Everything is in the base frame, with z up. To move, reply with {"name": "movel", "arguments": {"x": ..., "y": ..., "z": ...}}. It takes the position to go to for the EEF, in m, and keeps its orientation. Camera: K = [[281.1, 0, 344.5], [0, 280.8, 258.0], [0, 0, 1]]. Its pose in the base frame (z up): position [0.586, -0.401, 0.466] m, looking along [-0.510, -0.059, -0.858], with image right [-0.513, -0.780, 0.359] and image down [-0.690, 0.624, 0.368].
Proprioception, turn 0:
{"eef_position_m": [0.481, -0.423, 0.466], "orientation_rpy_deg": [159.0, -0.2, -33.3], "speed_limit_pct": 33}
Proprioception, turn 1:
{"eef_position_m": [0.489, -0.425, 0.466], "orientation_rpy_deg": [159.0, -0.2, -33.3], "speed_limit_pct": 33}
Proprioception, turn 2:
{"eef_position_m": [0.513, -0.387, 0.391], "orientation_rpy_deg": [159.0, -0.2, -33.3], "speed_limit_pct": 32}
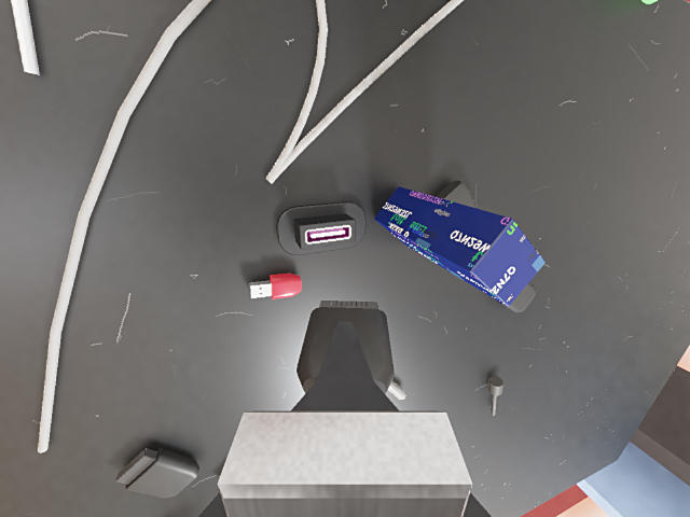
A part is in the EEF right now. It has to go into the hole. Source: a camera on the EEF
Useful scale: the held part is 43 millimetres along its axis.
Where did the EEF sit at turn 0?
[0.481, -0.423, 0.466]
